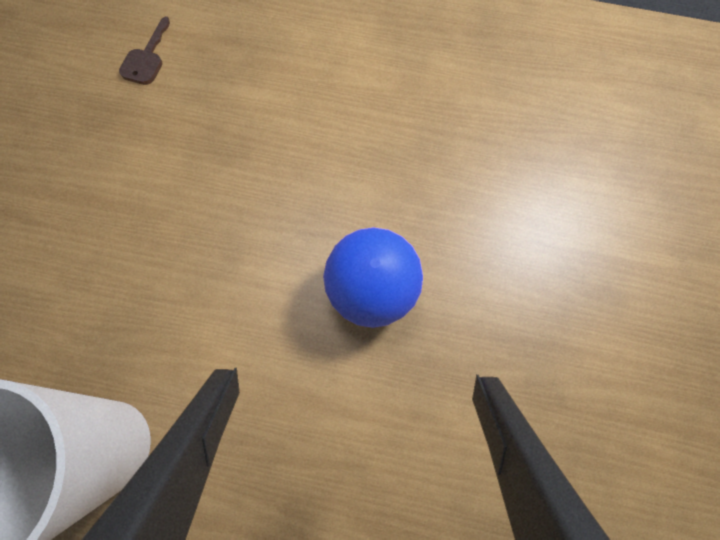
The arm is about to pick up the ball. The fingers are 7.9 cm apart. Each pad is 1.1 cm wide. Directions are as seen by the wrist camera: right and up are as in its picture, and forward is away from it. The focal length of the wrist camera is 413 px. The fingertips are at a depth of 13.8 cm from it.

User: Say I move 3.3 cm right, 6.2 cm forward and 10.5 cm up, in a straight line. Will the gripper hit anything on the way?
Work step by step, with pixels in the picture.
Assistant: Path of the gripper's tip: (356, 383) to (425, 132)
Height above the table: 10.4 cm to 7.3 cm
Nothing is in the way.
Answer: No

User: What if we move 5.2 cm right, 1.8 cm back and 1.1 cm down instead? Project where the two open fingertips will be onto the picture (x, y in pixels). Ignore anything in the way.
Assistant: (398, 435) and (667, 442)

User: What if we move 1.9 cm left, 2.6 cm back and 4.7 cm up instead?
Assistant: (140, 232) and (430, 241)

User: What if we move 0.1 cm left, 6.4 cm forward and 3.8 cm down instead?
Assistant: (275, 421) and (435, 426)

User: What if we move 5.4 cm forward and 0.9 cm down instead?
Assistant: (272, 367) and (442, 372)
